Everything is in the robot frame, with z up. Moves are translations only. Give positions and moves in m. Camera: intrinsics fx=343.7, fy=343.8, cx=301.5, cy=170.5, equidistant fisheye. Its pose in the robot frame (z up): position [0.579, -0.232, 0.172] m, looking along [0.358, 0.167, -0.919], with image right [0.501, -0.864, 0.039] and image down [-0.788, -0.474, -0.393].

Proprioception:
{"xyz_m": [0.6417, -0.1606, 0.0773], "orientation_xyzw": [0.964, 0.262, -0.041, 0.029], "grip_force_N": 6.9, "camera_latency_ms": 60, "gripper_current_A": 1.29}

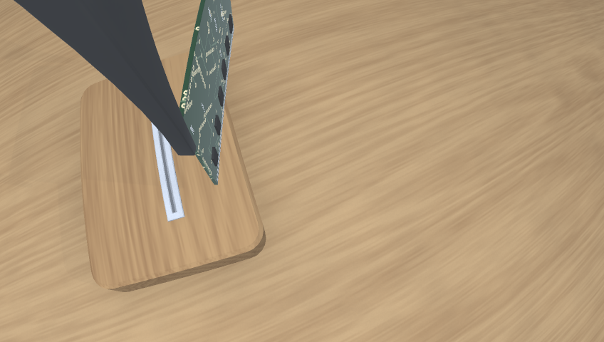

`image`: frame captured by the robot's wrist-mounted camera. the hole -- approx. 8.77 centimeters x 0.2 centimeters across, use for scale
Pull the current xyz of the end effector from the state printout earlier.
[0.6417, -0.1606, 0.0773]

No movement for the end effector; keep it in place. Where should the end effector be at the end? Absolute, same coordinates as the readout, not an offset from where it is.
[0.6417, -0.1606, 0.0773]
